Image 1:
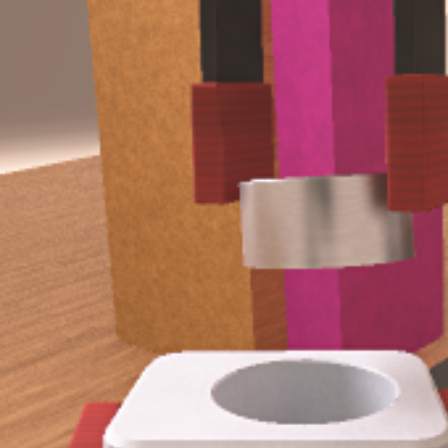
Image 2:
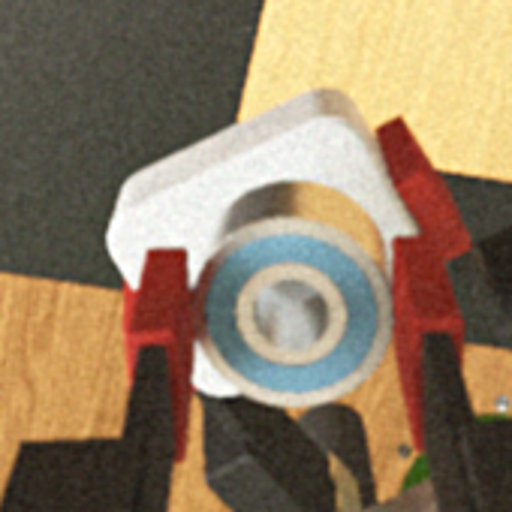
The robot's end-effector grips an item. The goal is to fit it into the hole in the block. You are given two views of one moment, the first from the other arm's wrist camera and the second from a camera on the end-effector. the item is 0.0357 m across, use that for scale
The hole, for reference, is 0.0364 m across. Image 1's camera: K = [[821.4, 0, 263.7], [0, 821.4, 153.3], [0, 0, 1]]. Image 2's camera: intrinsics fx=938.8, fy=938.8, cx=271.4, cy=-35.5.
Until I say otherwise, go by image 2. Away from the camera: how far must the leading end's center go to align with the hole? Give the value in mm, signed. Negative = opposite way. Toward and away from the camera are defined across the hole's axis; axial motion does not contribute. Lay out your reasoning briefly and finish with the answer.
Image 2: leading end at (296,266), hole at (292,255)
Image 1: leading end at (328,259), hole at (304,388)
Let g be the gap along the axis, d the offset away from image 2's camera, and s the offset to the right in image 2
s ≈ 0.6 mm
In image 2 it looks 2.2 mm out along the axis: 0.52 g + 0.85 d = 2.2
In image 1 it looks 25.8 mm out along the axis: 0.94 g - 0.3 d - 0.14 s = 25.8
Solving: g = 23.7 mm, d = -11.9 mm
Final answer: 11.9

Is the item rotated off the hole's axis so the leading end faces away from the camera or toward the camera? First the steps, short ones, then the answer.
If it were straight, the item would be seen about 32° from end-on
It's seen about 28° from end-on
Its rear end leans 32 - 28 = 4° toward the camera, so its leading end points away from the camera
Final answer: Away

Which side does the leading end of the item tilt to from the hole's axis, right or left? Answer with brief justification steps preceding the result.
Leading end at (296,266)
10 mm back along its center line: (293,293)
If it were straight, that would be at (298,297)
The difference has a component of 4.4 px left
At about 5.5 px/mm, that's 4.4 / 5.5 = 0.8 mm
Its rear end leans asin(0.8 / 10) = 5° that way, so its leading end points right
Final answer: Right
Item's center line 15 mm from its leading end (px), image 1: (323,188)
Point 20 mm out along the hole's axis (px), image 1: (302,288)
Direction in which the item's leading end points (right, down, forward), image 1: [0.06, 1.00, -0.05]
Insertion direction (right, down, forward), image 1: [0.03, 1.00, 0.06]
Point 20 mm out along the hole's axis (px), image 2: (295,309)
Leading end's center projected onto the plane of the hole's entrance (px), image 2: (292,205)
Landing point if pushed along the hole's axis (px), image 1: (331,370)
